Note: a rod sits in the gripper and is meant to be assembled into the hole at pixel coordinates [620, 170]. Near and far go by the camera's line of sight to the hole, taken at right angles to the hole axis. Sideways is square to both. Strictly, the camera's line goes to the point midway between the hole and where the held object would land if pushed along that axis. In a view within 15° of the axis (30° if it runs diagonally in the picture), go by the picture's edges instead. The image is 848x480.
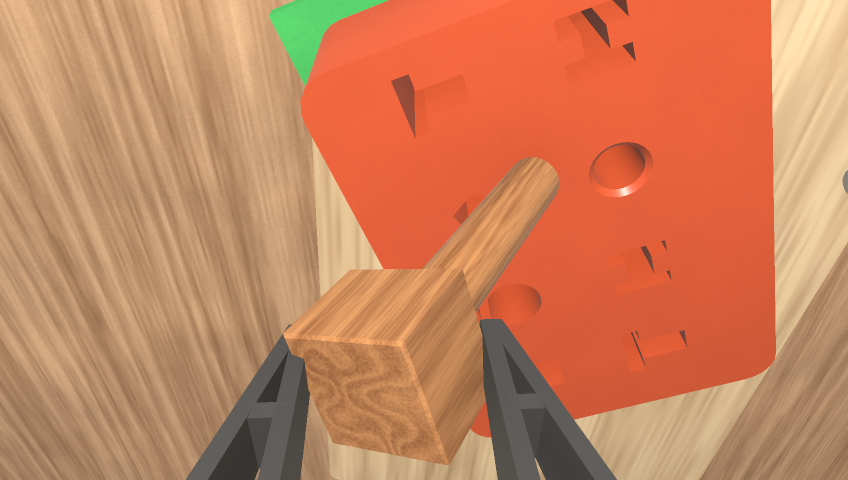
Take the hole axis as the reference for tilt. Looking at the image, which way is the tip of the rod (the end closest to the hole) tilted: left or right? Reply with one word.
right
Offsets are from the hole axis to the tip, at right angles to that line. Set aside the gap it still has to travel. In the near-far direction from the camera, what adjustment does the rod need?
Move it farther from the camera.
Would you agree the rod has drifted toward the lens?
Yes
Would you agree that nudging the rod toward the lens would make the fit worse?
Yes
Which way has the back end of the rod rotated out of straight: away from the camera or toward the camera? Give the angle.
Toward the camera, 18°
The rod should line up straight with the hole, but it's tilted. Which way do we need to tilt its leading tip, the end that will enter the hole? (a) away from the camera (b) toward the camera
b
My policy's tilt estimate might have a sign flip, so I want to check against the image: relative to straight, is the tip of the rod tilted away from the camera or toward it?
The tip is tilted away from the camera.
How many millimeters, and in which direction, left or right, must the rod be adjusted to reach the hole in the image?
20.0 mm, right
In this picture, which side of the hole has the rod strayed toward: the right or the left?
It has strayed toward the left.
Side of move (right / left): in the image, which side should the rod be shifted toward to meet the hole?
Right
